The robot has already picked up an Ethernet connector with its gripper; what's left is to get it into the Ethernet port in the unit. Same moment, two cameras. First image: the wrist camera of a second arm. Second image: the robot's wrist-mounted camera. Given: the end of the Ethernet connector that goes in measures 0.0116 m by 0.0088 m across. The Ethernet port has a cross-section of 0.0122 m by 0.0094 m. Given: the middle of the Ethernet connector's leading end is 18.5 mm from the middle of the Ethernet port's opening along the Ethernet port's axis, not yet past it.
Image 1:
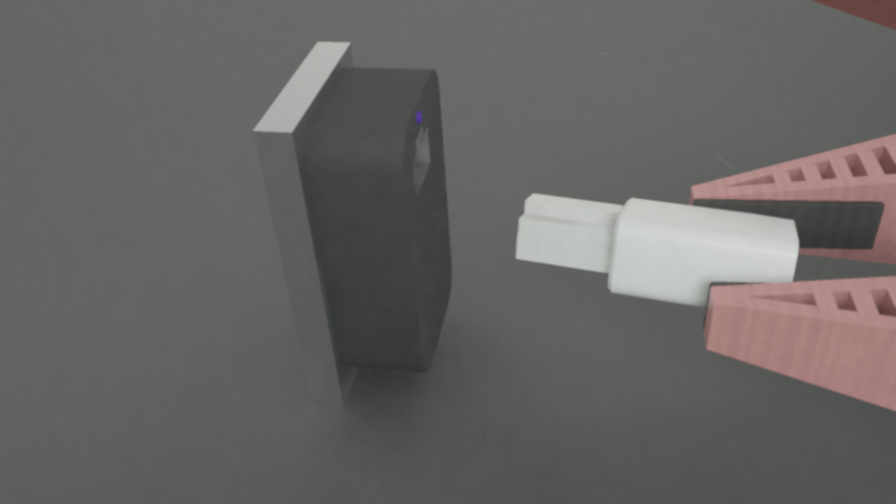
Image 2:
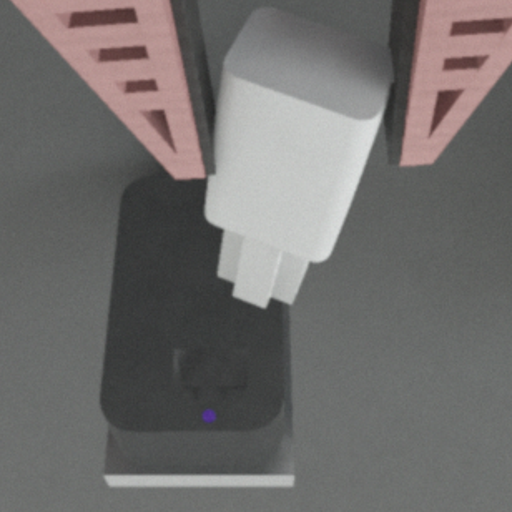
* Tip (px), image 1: (525, 229)
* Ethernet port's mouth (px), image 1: (421, 162)
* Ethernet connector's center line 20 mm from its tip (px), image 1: (650, 247)
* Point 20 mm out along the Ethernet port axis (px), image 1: (540, 168)
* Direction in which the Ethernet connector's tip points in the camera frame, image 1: [-0.95, -0.15, 0.28]
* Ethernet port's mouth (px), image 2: (210, 368)
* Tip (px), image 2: (261, 273)
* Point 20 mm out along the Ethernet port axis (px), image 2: (200, 306)
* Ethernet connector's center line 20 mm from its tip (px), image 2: (282, 187)
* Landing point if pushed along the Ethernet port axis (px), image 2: (263, 333)
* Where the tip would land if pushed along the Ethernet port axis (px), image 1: (414, 223)

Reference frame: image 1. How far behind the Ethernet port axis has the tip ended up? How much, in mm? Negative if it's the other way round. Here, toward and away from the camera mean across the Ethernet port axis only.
-4

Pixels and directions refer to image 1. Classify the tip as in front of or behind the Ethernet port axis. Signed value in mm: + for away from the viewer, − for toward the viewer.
-4

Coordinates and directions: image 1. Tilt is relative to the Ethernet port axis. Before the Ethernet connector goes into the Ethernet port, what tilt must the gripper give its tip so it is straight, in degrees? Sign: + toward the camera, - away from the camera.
+7°

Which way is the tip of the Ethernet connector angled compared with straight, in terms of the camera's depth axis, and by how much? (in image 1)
Away from the camera, 7°

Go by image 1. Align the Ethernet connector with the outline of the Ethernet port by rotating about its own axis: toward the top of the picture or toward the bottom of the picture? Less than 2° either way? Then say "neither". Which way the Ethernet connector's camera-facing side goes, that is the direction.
Down

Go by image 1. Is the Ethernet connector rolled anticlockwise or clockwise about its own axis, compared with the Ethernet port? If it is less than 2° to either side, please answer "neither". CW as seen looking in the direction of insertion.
Clockwise

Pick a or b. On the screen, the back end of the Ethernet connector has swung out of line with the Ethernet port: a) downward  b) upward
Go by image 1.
a

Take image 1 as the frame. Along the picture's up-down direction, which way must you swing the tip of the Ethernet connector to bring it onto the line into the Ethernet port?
Downward

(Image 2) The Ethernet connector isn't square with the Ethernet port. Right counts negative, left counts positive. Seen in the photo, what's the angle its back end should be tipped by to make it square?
8°

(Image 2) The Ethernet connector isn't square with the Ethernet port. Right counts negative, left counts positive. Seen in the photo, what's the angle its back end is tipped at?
-8°
